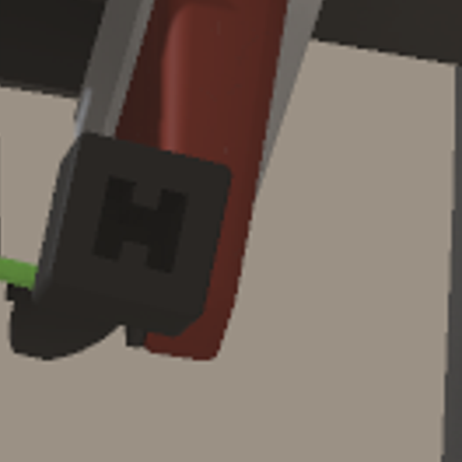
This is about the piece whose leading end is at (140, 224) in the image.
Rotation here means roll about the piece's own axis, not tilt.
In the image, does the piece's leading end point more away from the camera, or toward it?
toward
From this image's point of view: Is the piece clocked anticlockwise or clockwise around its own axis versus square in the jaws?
clockwise
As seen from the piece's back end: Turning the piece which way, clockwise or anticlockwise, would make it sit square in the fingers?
clockwise
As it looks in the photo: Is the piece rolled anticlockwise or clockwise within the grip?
clockwise
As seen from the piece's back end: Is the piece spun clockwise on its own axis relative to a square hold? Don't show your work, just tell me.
no
